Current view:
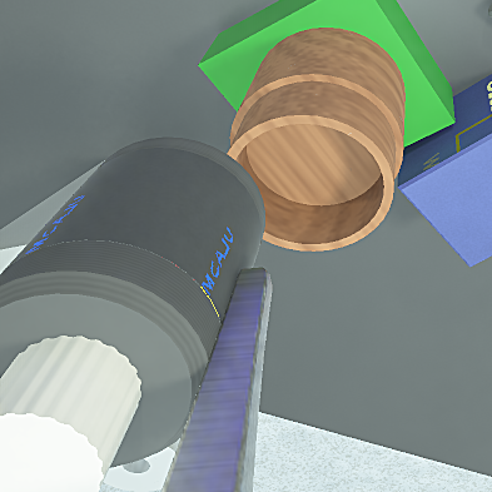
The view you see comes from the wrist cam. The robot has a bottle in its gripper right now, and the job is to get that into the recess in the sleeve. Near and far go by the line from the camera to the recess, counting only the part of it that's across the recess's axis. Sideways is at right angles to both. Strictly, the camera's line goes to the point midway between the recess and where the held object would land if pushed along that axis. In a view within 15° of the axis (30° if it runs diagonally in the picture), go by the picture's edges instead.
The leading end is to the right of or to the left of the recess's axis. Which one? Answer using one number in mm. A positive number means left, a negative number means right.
24
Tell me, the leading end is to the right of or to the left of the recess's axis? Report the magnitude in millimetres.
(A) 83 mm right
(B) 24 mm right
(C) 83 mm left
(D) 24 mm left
D
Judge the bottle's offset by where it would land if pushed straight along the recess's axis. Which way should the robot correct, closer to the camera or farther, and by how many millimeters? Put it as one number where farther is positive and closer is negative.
+3 mm
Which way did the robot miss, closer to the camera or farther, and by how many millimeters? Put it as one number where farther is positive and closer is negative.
-3 mm
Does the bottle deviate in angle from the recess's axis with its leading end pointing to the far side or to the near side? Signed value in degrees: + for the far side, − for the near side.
8
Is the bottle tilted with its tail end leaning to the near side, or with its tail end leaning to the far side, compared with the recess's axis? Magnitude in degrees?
near side, 8°
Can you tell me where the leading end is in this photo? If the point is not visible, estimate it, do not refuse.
[179, 210]
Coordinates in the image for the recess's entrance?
[308, 187]
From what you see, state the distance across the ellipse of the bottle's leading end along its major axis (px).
158 px
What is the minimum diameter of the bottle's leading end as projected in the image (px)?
130 px
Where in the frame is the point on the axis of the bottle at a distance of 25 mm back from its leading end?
[130, 294]
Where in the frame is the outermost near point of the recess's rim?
[332, 128]
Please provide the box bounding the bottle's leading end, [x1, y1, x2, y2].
[100, 142, 257, 273]
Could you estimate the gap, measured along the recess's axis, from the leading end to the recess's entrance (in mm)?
21 mm
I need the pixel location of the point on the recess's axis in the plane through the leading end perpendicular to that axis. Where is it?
[292, 251]
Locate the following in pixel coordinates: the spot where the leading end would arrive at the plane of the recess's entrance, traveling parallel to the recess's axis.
[211, 148]
